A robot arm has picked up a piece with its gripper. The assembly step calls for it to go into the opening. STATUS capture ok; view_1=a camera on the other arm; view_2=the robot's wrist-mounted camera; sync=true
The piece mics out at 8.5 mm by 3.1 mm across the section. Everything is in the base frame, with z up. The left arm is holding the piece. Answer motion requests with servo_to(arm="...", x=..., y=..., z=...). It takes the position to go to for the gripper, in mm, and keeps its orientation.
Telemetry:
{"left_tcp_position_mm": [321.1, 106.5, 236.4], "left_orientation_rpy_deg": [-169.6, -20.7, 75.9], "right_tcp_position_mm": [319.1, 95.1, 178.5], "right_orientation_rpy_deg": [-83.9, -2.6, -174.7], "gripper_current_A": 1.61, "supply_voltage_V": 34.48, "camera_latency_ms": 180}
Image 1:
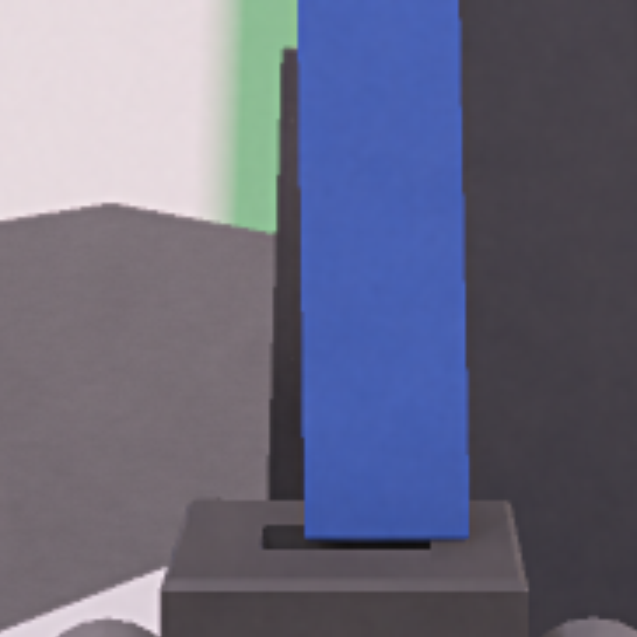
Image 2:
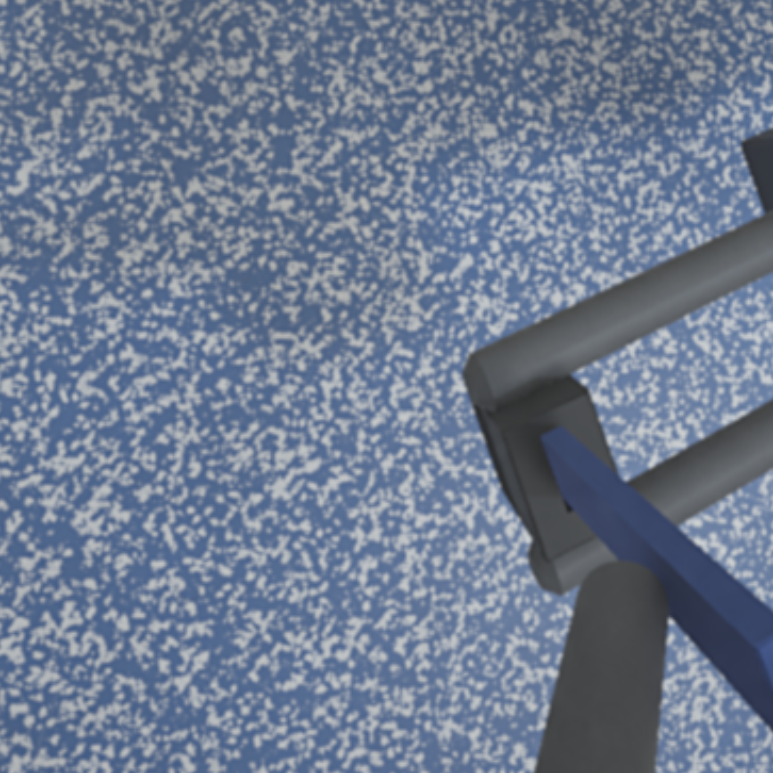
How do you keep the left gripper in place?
servo_to(arm="left", x=321.1, y=106.5, z=236.4)
